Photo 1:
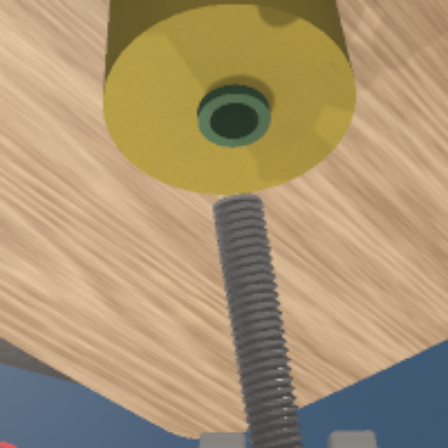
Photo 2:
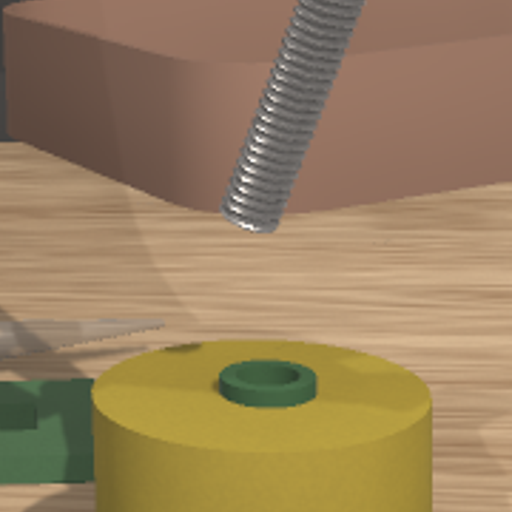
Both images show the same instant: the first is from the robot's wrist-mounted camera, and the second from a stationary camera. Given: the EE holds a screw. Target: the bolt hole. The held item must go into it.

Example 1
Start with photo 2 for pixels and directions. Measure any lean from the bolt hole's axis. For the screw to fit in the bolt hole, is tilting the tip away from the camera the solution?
No
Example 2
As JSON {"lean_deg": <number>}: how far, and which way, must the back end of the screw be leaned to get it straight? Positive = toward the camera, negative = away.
{"lean_deg": -9}
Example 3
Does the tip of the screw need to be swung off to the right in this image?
Yes.
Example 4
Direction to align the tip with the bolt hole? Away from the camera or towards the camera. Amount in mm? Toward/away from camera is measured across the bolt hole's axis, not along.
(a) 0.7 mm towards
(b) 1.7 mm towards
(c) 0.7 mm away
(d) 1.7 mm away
a
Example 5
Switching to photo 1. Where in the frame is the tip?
(237,203)
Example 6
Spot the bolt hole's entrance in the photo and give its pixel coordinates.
(234,121)
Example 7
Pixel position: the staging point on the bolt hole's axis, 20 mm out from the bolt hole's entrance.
(241,209)
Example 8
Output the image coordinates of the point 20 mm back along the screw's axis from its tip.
(257,330)
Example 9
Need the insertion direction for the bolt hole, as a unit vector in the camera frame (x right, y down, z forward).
[-0.07, -0.65, 0.75]
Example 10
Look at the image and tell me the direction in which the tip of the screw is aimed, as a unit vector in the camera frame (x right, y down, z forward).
[-0.15, -0.87, 0.46]
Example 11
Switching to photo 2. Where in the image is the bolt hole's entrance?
(267,375)
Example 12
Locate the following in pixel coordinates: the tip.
(247,219)
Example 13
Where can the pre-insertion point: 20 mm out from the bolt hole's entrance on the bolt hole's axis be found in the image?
(265,225)
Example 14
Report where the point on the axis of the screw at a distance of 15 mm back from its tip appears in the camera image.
(287,115)
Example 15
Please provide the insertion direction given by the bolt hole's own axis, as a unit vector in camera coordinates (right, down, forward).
[0.06, 0.98, 0.19]
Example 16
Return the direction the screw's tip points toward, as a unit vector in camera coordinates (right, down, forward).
[-0.24, 0.89, 0.39]
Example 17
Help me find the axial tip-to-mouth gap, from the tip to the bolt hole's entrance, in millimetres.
20.7
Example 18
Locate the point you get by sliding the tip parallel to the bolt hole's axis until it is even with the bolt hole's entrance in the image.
(250,373)
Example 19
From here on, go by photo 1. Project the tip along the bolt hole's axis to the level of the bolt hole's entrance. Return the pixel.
(229,111)
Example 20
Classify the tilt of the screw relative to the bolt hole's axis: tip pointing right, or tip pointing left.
Left
